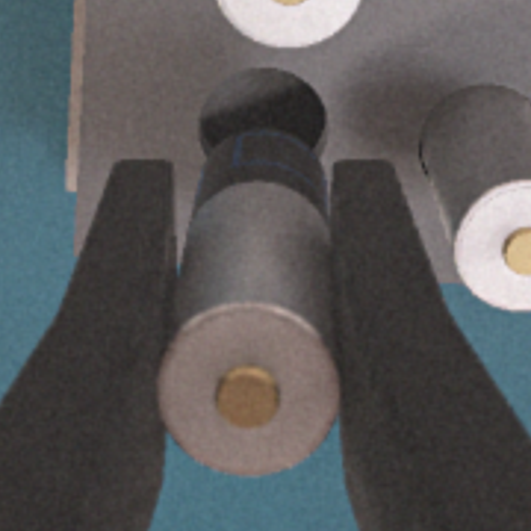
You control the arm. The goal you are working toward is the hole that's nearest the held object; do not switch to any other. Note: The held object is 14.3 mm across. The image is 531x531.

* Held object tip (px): [262, 189]
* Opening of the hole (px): [263, 129]
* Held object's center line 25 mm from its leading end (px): [256, 272]
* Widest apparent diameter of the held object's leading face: 129 px
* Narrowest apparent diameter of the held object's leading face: 123 px
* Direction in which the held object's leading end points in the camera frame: [0.03, -0.19, 0.98]
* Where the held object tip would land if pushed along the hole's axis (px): [262, 155]
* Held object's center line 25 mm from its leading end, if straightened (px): [265, 296]
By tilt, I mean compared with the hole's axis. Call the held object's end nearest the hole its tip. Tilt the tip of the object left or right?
Left
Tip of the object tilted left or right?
Right
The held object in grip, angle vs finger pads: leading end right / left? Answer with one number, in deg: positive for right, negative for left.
2
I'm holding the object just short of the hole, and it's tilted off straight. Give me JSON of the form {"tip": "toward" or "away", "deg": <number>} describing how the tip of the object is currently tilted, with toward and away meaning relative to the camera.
{"tip": "away", "deg": 6}
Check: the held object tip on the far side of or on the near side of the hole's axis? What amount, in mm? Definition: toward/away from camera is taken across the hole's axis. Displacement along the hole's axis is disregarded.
3.3 mm to the far side
